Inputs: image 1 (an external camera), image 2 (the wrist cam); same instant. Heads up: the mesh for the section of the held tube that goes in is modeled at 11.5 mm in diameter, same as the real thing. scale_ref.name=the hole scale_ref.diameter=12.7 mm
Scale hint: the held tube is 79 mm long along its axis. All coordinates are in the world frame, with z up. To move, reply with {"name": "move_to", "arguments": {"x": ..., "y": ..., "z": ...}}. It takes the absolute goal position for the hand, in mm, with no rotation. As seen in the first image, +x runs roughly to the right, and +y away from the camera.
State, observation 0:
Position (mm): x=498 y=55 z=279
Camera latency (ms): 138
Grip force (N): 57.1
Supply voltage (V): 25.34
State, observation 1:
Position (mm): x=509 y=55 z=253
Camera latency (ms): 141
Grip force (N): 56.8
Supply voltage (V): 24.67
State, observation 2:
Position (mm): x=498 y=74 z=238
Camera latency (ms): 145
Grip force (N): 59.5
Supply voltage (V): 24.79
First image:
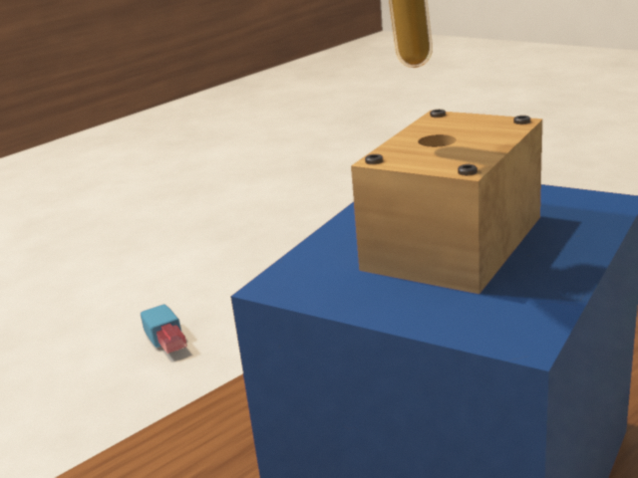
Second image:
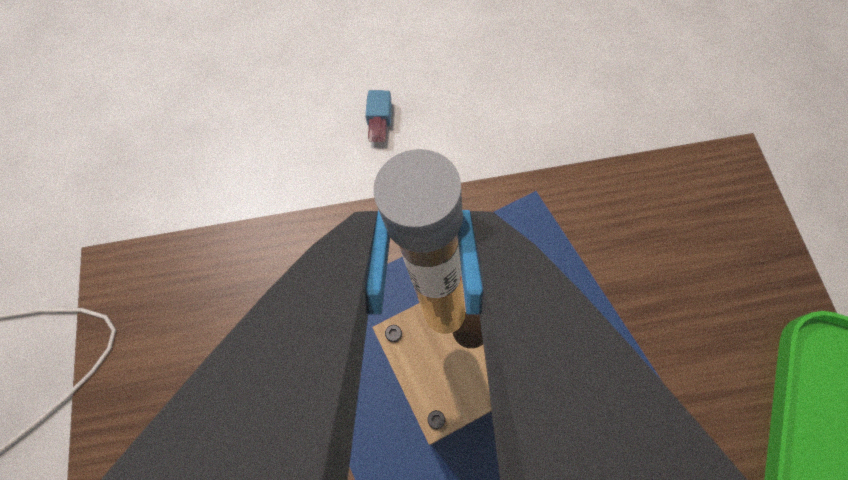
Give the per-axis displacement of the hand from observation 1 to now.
x=-11 y=19 z=-15
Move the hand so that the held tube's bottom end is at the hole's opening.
{"name": "move_to", "arguments": {"x": 505, "y": 80, "z": 211}}
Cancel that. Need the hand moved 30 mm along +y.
{"name": "move_to", "arguments": {"x": 498, "y": 104, "z": 238}}
